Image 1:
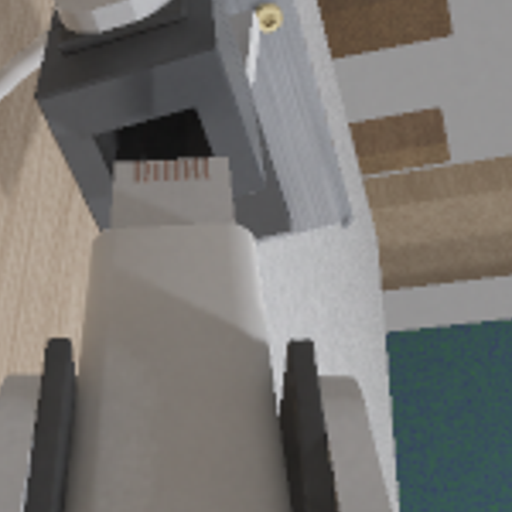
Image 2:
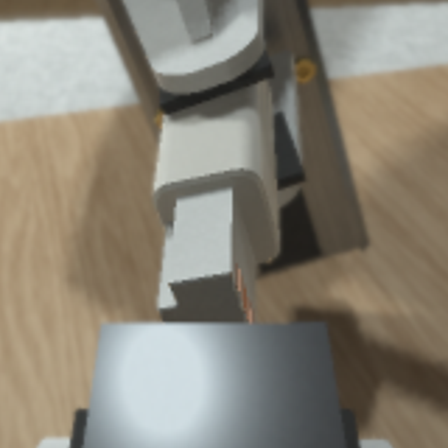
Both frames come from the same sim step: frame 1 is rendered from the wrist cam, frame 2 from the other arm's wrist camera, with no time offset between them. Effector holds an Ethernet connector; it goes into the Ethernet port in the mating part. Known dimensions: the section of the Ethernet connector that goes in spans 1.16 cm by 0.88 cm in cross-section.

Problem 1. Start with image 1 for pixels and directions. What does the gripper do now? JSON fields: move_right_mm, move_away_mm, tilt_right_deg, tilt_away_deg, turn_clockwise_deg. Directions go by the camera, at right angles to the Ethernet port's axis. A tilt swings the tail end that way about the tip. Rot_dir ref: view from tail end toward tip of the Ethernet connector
{"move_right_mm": -2.1, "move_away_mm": 0.8, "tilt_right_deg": 0, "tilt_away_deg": 2, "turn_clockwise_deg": -15}
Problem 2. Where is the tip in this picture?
[173, 184]
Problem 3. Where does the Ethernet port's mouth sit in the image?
[153, 146]
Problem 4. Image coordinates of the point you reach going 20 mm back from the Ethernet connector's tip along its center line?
[175, 317]
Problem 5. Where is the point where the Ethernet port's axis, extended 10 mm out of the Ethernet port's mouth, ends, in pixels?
[152, 201]
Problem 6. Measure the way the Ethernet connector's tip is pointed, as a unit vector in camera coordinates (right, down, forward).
[0.01, -0.55, 0.84]
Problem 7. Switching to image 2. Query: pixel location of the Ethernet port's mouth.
[213, 393]
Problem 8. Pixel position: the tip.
[214, 318]
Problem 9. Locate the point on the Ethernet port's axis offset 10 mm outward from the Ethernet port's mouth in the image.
[212, 321]
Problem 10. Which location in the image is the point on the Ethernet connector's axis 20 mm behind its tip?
[218, 202]
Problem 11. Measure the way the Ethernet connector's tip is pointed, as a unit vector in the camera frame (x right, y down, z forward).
[-0.06, 0.67, -0.74]
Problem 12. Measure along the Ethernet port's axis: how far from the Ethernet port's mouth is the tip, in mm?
8.3 mm
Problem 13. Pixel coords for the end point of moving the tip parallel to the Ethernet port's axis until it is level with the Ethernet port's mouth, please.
[214, 378]
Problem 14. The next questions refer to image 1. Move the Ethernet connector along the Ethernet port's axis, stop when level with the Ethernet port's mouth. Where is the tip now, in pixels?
[172, 140]
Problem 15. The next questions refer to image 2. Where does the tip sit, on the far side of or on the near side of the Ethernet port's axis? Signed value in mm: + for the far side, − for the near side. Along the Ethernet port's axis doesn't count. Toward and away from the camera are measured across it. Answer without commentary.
-2.3
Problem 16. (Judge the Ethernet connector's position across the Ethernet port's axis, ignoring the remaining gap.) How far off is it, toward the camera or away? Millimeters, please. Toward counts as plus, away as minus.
+2.3 mm
